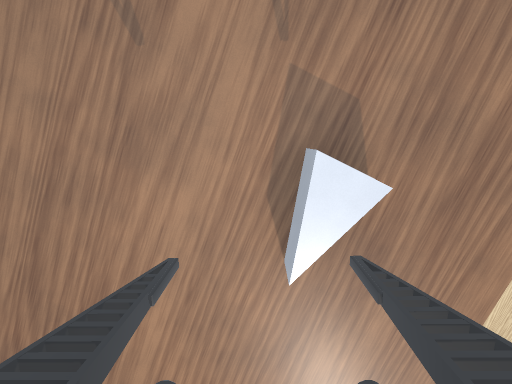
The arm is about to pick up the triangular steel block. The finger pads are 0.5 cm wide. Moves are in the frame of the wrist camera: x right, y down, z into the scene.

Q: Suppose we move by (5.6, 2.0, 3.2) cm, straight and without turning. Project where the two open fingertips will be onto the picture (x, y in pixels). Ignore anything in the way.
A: (289, 281) and (425, 279)

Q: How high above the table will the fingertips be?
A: 4.5 cm

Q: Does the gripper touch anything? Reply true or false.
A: false
